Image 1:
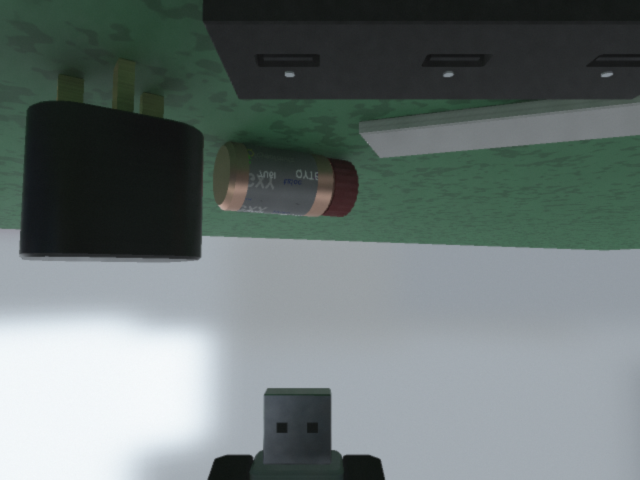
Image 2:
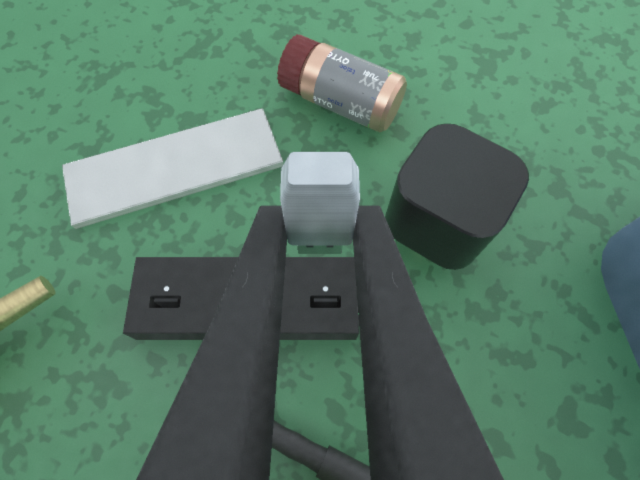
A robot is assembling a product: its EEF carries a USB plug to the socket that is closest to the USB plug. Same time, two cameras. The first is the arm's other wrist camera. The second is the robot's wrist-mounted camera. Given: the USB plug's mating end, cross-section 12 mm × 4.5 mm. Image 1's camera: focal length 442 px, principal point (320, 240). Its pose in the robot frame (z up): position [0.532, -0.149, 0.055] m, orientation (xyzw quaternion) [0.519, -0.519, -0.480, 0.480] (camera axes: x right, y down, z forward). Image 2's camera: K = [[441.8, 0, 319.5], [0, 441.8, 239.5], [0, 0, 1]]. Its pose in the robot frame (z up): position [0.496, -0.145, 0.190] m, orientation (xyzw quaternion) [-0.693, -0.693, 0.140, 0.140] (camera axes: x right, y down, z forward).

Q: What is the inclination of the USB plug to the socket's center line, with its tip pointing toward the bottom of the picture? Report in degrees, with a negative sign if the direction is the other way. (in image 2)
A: 0

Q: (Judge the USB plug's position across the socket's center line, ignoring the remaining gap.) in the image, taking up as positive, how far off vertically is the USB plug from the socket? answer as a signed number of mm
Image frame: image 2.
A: -1.0 mm
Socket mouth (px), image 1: (287, 60)
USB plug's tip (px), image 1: (298, 390)
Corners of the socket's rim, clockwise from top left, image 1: (253, 54), (320, 54), (320, 66), (257, 66)
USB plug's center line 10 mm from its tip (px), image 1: (297, 448)
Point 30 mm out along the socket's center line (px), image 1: (286, 214)
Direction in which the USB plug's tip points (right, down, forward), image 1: [0.00, -1.00, 0.08]
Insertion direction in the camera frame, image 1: [0.00, -1.00, 0.08]
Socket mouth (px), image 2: (325, 301)
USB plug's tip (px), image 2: (319, 246)
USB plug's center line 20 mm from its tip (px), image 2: (320, 214)
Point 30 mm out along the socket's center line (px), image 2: (326, 279)
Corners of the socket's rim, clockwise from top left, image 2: (310, 295), (340, 295), (341, 307), (310, 307)
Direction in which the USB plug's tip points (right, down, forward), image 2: [0.00, 0.39, 0.92]
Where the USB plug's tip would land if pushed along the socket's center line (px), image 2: (319, 304)
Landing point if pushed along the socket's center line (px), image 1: (299, 58)
